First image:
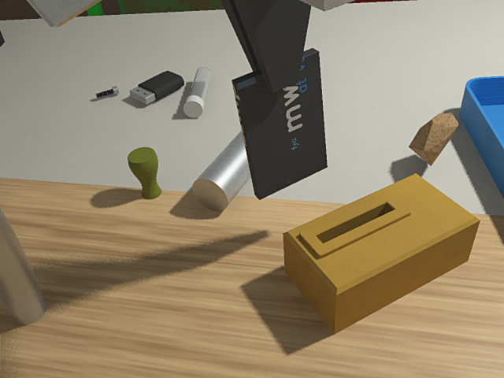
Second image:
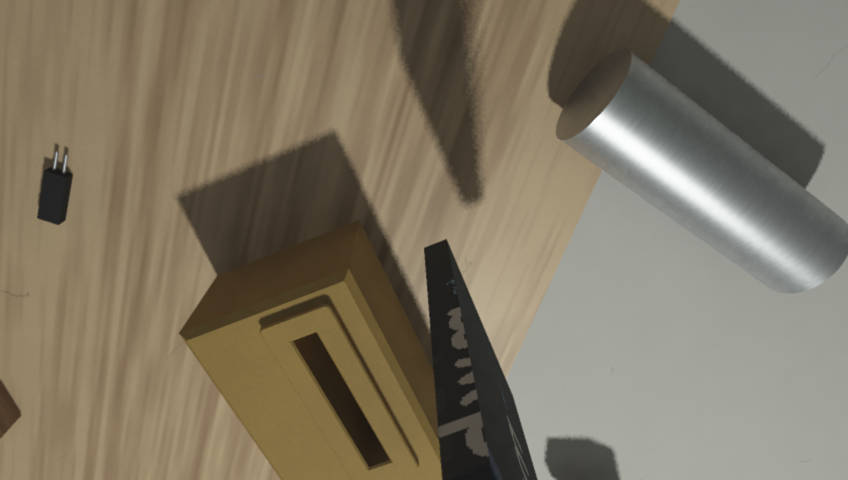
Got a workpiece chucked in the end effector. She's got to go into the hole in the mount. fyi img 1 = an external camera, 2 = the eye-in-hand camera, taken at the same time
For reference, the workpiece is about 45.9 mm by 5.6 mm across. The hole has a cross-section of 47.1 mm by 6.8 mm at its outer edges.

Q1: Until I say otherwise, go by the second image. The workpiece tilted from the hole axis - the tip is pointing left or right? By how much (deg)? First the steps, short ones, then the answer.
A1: Tip at (470, 325)
30 mm back along its center line: (486, 399)
If it were straight, that would be at (485, 409)
The difference has a component of 0.6 px right
At about 5.15 px/mm, that's 0.6 / 5.15 = 0.1 mm
Its rear end leans asin(0.1 / 30) = 0° that way
Final answer: 0°
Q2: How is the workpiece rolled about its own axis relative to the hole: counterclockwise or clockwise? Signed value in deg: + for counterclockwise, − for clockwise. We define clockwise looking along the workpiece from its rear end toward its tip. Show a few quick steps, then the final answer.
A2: Across its tip, its midline runs from (459, 329) to (481, 321)
Matched to the hole, that would run from (459, 329) to (481, 321)
So it's rolled about 0°
Final answer: 0
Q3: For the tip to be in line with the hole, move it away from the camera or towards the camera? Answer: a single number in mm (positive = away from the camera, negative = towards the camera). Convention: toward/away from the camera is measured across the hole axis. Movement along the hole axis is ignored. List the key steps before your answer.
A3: The second image: tip at (470, 325), hole at (344, 405)
The first image: tip at (291, 181), hole at (355, 221)
Let g be the gap along the axis, d the offset away from the second image's camera, and s the offset to the right in the second image
s ≈ 31.9 mm
In the second image it looks -21.9 mm out along the axis: 0.65 g + 0.75 d - 0.11 s = -21.9
In the first image it looks -37.7 mm across the axis (right is positive): 0.96 d - 0.29 s = -37.7
Solving: g = 5.9 mm, d = -29.6 mm
Final answer: 29.6
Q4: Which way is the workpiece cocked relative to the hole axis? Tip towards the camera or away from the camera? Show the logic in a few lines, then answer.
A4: If it were straight, the workpiece would be seen about 33° from end-on
It's seen about 29° from end-on
Its rear end leans 33 - 29 = 4° towards the camera, so its tip points away from the camera
Final answer: Away
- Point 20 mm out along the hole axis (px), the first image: (358, 193)
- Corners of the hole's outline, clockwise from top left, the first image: (315, 234), (386, 201), (394, 208), (322, 242)
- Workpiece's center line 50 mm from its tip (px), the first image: (281, 106)
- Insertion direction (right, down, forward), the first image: [0.08, 0.76, 0.64]
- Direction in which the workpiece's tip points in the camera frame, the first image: [0.15, 0.75, 0.64]
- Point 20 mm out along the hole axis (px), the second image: (335, 461)
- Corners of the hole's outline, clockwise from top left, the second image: (292, 341), (316, 333), (390, 461), (368, 468)
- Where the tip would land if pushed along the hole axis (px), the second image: (468, 311)
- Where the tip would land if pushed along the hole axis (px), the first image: (291, 189)
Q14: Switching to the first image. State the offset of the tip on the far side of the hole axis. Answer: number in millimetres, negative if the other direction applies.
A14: 25.3
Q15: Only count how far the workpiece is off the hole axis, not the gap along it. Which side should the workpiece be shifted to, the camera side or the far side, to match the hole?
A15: The camera side, 25.3 mm.
